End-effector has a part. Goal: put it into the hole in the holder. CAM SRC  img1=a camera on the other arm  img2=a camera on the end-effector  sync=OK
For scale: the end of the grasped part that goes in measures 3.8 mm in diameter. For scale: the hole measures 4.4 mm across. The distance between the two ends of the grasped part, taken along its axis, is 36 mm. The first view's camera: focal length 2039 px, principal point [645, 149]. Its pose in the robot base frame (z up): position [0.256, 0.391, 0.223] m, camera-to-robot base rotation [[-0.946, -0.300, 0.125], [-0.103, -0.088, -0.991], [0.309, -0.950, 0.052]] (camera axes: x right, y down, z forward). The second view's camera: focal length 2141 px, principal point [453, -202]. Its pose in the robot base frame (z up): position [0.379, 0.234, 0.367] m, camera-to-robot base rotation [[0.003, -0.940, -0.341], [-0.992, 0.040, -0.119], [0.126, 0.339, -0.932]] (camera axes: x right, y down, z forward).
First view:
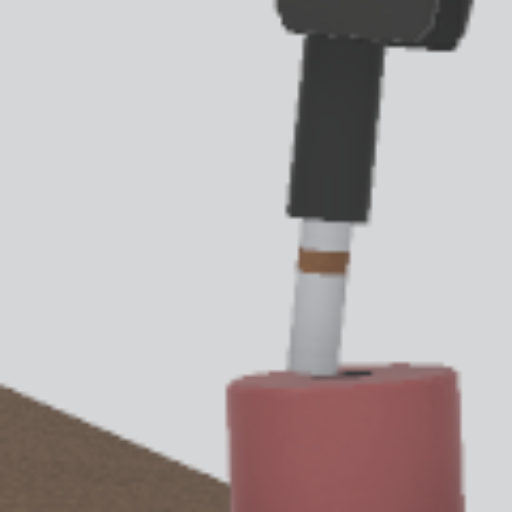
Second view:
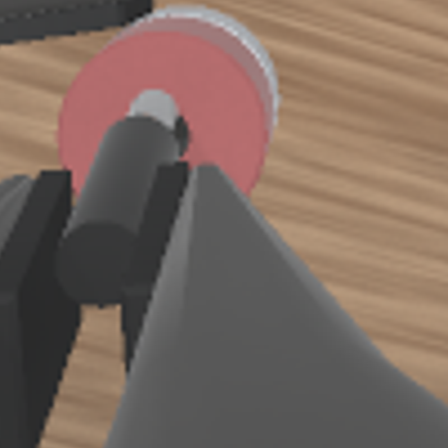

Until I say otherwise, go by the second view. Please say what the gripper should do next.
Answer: Tilt the part's rear end 8° toward the top of the picture, pivoting on its tip. Move the part 1 mm to the right and 2 mm toward the bottom of the picture. Then guide it straight in.
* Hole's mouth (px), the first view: [343, 375]
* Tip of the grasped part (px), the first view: [312, 371]
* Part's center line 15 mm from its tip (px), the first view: [331, 174]
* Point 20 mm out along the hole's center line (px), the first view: [332, 111]
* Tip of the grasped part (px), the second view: [154, 110]
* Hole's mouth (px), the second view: [162, 136]
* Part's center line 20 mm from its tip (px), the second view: [127, 189]
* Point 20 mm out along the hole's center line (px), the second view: [135, 179]
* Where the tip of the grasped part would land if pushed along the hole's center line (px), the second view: [154, 110]
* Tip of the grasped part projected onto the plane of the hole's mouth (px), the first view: [312, 376]
